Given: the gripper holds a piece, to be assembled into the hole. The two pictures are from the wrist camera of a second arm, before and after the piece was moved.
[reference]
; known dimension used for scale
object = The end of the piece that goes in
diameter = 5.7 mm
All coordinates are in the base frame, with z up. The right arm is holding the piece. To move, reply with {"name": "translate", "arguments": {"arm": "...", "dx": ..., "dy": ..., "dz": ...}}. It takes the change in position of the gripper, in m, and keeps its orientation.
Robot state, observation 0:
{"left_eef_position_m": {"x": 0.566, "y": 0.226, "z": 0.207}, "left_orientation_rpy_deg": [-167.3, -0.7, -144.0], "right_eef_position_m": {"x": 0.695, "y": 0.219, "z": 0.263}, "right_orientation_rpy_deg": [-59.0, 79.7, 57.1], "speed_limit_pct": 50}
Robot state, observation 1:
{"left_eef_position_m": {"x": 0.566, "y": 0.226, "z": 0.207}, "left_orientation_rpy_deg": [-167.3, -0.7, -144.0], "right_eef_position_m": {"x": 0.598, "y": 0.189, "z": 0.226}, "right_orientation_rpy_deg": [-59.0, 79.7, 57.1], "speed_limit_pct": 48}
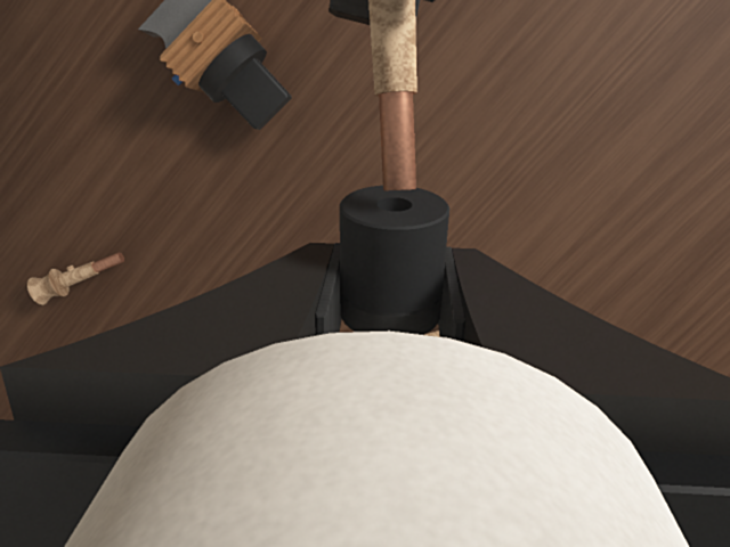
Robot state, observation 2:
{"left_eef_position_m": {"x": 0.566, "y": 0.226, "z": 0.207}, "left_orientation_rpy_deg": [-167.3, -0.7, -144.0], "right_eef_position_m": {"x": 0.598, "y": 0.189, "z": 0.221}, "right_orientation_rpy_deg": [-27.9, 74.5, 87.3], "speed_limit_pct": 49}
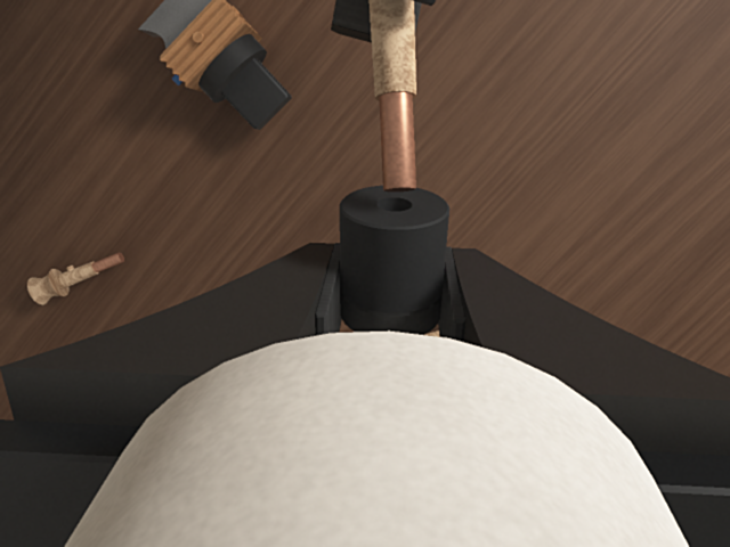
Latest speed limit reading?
49%

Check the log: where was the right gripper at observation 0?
{"x": 0.695, "y": 0.219, "z": 0.263}
